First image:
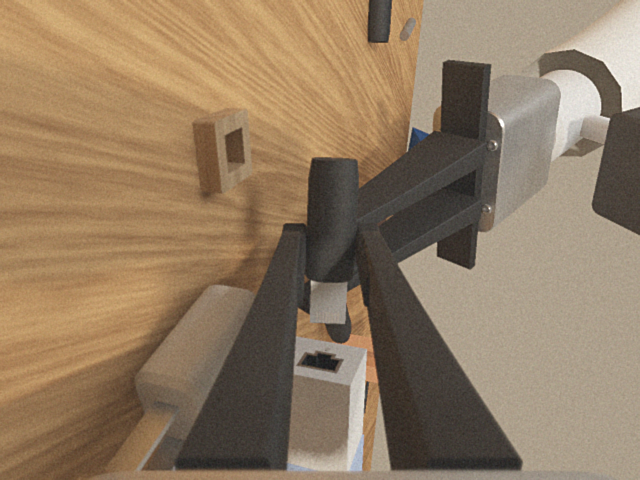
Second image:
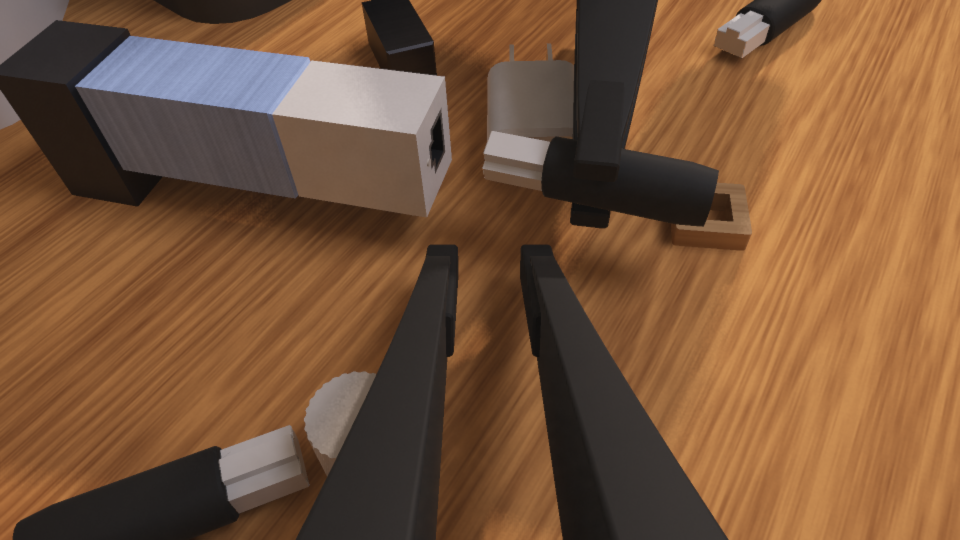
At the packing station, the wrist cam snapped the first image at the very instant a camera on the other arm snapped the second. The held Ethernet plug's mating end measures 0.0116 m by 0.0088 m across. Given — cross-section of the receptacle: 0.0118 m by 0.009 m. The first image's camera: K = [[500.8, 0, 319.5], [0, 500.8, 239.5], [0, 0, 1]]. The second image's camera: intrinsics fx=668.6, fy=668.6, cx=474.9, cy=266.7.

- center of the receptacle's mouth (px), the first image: (320, 362)
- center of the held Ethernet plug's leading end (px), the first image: (327, 319)
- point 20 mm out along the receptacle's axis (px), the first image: (321, 308)
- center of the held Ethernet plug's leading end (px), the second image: (489, 155)
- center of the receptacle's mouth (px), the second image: (438, 141)
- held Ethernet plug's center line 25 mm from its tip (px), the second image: (589, 174)
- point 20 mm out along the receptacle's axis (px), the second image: (514, 152)
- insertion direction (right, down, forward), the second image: [-0.97, -0.17, 0.19]
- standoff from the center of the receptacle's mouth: 14.6 mm
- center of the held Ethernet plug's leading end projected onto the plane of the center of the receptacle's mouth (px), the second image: (433, 147)
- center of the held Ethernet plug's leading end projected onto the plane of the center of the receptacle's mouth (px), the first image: (326, 357)

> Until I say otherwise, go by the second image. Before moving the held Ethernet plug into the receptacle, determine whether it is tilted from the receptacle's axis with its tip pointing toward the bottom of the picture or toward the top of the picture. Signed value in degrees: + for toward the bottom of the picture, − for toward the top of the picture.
-2.9

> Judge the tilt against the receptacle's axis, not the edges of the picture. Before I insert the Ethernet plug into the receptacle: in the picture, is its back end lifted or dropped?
Dropped

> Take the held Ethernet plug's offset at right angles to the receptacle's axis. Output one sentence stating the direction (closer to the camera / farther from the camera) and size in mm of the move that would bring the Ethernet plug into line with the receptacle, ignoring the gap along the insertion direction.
Move it 3.3 mm farther from the camera.

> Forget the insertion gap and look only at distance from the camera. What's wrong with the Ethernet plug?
Too close to the camera.

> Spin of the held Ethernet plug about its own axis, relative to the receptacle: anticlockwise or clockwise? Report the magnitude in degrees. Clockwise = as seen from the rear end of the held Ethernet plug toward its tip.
17.8 degrees anticlockwise

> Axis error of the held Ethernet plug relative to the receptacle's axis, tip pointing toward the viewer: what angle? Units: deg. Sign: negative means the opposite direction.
-3.2

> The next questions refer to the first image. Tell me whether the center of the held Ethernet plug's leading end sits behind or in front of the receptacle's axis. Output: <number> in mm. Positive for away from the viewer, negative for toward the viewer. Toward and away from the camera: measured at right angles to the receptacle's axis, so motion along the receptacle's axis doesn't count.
3.1

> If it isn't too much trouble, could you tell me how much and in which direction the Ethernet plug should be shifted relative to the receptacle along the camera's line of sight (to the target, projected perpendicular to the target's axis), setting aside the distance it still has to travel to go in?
3.1 mm toward the camera
